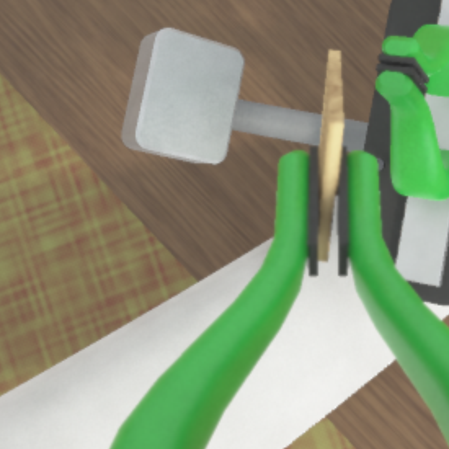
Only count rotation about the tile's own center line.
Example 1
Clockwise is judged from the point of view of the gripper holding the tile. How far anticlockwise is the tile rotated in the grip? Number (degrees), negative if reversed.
-5.5
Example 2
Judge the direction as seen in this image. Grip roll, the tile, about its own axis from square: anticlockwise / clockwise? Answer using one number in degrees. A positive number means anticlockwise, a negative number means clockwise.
-5.5
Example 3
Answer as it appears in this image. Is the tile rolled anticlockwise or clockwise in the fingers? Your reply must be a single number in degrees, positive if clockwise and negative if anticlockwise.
+5.5
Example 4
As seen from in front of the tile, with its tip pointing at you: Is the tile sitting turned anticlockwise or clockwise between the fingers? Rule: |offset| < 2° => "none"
Anticlockwise
